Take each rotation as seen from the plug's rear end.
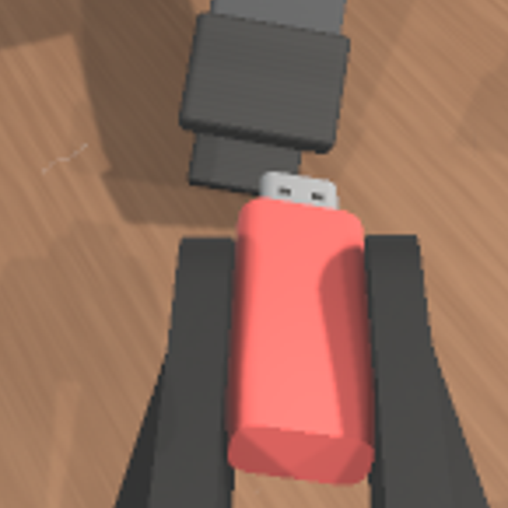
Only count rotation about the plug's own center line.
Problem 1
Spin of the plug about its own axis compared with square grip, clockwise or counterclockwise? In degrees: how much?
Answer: Clockwise, 12 degrees
